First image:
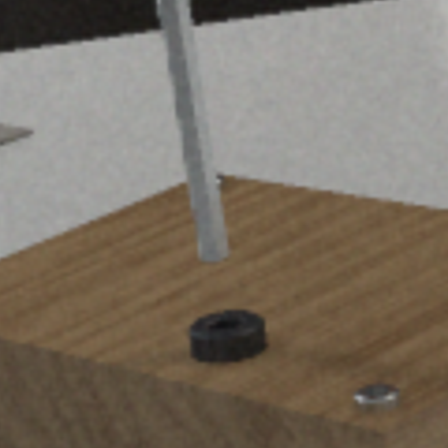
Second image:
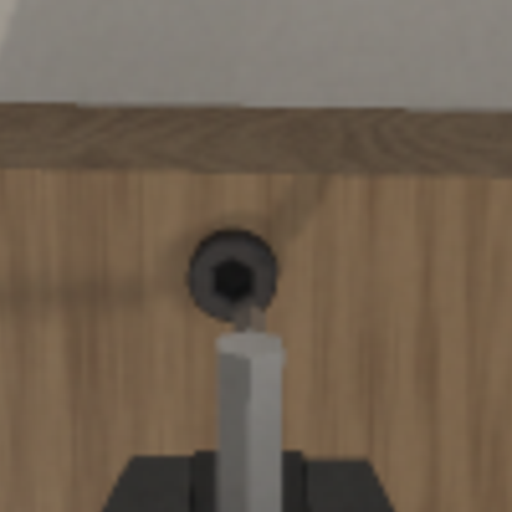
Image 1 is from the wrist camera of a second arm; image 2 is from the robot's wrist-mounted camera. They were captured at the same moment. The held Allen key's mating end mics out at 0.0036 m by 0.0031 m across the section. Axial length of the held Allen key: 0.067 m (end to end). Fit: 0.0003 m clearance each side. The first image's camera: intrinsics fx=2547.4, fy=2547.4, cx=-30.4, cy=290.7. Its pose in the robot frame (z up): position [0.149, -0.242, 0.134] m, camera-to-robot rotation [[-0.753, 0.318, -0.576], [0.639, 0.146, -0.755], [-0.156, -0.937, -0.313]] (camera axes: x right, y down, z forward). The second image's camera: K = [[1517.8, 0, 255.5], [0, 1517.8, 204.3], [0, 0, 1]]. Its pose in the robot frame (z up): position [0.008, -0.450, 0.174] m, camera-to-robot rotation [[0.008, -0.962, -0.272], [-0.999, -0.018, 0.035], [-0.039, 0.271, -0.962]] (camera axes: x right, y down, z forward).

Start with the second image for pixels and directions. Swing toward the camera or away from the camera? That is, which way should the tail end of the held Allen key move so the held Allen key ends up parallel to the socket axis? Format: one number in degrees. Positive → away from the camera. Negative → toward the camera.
0
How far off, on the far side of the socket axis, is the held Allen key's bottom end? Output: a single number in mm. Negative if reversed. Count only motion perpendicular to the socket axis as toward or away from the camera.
1.3
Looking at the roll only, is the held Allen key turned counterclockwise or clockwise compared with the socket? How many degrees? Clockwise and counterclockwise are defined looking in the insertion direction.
Unclear from this view: somewhere between 28° clockwise and 5° counterclockwise. A closer look or another angle would help.
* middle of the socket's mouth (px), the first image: (225, 322)
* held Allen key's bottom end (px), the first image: (215, 258)
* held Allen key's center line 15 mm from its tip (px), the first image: (194, 133)
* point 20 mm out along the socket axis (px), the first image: (203, 155)
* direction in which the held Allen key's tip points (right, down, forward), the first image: [0.18, 0.94, 0.28]
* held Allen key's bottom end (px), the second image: (250, 321)
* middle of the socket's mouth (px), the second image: (232, 281)
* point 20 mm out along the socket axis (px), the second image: (219, 357)
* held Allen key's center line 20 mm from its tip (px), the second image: (249, 408)
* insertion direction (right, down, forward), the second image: [0.04, -0.27, 0.96]
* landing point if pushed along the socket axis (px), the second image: (253, 297)
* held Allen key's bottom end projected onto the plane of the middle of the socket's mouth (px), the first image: (222, 315)
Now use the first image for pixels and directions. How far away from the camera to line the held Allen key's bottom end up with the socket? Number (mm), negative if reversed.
-2.6
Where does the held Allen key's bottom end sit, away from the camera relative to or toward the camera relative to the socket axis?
away
